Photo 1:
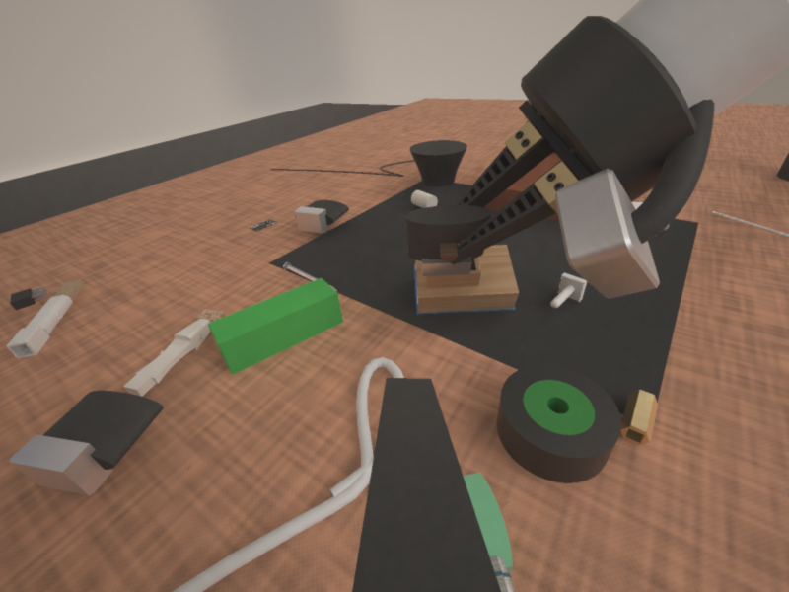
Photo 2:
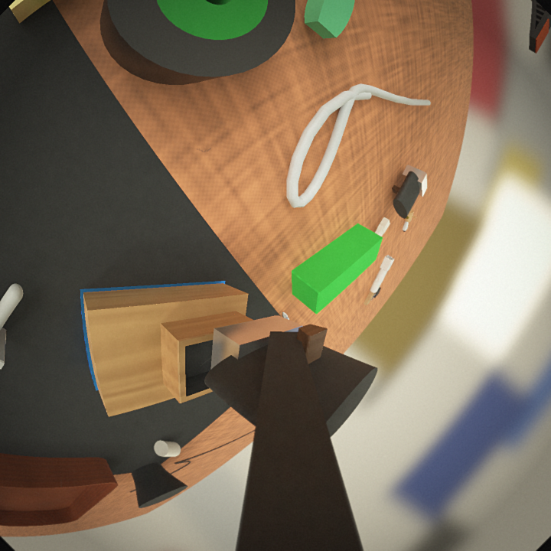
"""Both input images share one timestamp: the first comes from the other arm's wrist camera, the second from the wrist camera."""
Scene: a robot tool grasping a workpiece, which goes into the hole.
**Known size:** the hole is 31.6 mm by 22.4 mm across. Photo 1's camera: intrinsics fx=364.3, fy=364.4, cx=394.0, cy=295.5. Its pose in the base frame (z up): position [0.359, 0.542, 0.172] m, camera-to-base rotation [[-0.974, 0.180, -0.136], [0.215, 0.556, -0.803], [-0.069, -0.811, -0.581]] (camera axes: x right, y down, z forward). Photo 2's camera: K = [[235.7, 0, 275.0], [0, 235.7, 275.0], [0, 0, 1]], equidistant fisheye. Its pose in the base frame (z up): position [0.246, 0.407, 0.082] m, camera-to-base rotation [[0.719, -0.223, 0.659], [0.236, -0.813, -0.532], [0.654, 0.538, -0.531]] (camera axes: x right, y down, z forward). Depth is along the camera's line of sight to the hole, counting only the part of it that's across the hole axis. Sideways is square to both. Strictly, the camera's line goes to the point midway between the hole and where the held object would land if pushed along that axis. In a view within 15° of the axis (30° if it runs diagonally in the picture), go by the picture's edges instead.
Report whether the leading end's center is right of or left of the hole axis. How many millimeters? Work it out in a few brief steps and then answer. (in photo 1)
Leading end at (444, 263), hole at (451, 259)
Gap along the axis ≈ 6.0 mm
Pushed straight in, it lands at (444, 269)
Its miss has a component of 6.6 px left
Scale that way ≈ 1.44 px/mm
Offset = 6.6 / 1.44 = 4.6 mm
Final answer: left, 4.6 mm
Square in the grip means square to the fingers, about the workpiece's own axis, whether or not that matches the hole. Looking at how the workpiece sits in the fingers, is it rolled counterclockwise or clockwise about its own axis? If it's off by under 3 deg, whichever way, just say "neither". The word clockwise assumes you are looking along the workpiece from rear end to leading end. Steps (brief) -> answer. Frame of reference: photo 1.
Across its leading end, its midline runs from (423, 264) to (466, 262)
Square in the fingers, that would run from (423, 268) to (465, 258)
So it's rolled about 13° clockwise
Final answer: clockwise
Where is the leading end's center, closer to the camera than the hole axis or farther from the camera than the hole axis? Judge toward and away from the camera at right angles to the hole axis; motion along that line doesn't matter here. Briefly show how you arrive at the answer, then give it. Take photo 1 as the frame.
Photo 1: leading end at (444, 263), hole at (451, 259)
Photo 2: leading end at (244, 346), hole at (220, 362)
Let g be the gap along the axis, d the offset away from photo 1's camera, and s the offset to the right in photo 1
s ≈ -4.6 mm
In photo 1 it looks -3.1 mm out along the axis: 0.65 g + 0.76 d + 0.01 s = -3.1
In photo 2 it looks -10.2 mm across the axis (down is positive): 0.81 d + 0.59 s = -10.2
Solving: g = 6.1 mm, d = -9.2 mm
Final answer: closer
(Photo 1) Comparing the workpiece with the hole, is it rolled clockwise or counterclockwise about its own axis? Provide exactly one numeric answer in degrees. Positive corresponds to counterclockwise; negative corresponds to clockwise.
-1
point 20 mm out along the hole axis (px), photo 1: (453, 239)
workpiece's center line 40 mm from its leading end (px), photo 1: (447, 220)
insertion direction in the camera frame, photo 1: [0.07, 0.57, 0.82]
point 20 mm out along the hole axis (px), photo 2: (256, 388)
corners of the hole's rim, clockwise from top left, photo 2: (185, 346), (252, 329), (247, 373), (186, 396)
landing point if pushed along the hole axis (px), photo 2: (233, 340)
